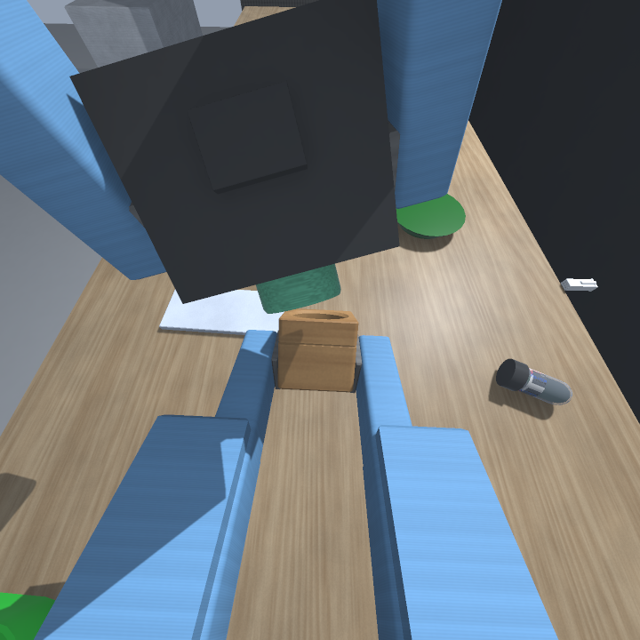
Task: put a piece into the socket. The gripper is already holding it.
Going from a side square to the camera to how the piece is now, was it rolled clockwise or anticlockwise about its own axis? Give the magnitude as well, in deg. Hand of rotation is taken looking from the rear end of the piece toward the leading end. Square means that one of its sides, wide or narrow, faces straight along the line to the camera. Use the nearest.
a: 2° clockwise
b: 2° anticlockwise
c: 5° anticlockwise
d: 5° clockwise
d

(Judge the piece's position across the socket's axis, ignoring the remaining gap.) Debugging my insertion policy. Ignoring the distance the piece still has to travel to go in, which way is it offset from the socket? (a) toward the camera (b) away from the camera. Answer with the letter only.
a

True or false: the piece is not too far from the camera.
True

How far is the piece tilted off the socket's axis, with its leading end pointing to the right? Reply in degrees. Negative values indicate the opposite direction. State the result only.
17

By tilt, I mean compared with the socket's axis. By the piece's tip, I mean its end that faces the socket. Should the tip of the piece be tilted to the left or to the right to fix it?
The tip should be tilted to the left.

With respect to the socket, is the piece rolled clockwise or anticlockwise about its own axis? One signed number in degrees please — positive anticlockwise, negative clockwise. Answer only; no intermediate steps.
1

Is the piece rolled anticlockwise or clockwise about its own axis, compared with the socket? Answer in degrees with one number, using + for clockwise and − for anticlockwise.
-1

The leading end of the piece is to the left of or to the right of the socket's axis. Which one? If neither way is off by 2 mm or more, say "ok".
Left

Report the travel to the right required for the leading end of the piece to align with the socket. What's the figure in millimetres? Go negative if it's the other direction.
4
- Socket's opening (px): (319,314)
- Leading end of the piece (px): (303,302)
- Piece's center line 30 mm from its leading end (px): (262,153)
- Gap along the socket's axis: 8 mm
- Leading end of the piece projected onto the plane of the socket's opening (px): (302,339)
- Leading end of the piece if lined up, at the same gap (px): (320,290)
